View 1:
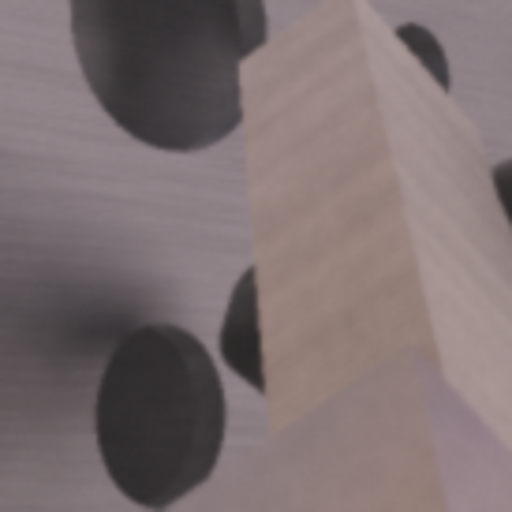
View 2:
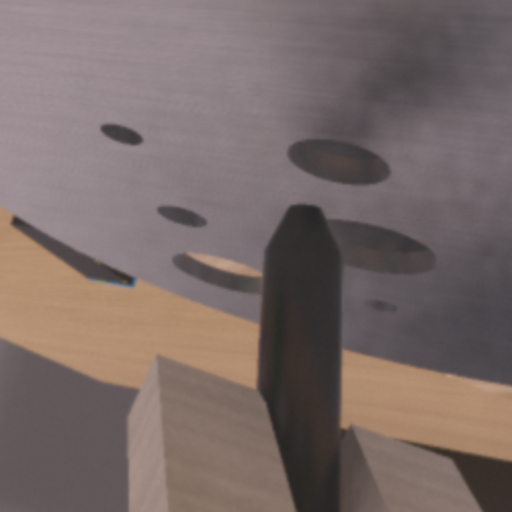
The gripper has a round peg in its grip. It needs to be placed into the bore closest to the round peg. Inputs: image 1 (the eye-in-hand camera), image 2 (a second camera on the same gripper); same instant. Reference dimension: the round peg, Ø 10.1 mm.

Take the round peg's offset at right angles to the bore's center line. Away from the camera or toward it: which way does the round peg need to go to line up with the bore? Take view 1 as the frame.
toward
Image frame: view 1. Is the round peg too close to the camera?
No.
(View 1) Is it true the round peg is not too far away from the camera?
No
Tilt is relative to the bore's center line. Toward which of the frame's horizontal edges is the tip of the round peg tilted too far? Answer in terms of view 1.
Toward the bottom edge
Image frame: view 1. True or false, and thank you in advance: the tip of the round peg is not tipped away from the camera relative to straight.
False
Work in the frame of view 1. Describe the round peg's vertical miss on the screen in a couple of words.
Too far up
